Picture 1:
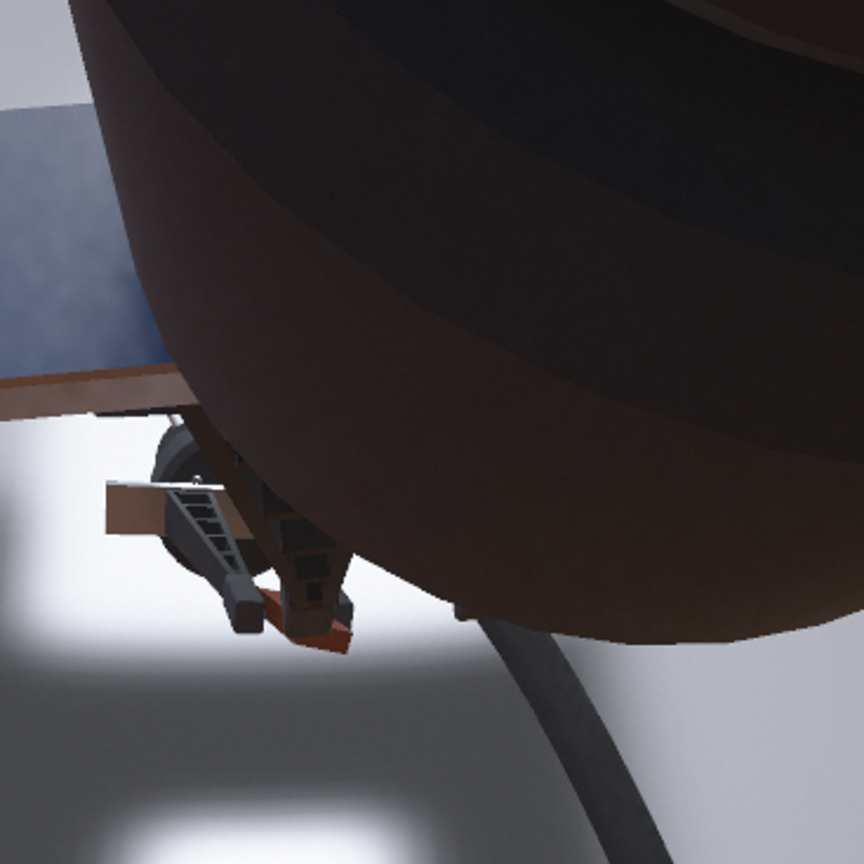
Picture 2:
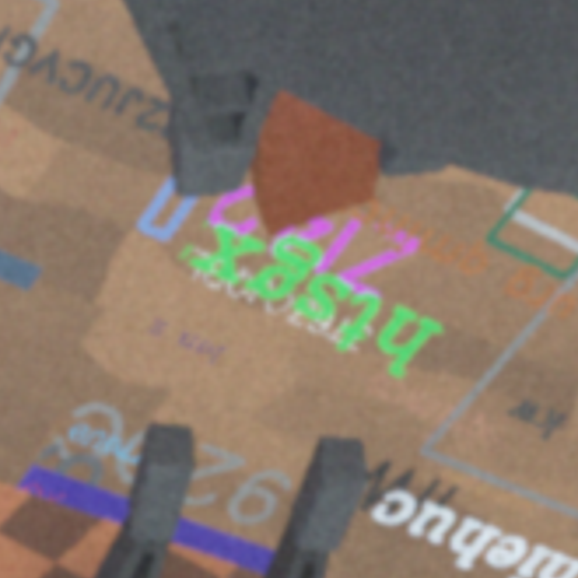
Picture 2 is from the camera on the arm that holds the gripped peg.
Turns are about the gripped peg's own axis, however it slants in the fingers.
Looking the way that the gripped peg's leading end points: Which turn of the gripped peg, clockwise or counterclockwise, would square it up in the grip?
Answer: clockwise

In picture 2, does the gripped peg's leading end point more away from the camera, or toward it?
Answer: away
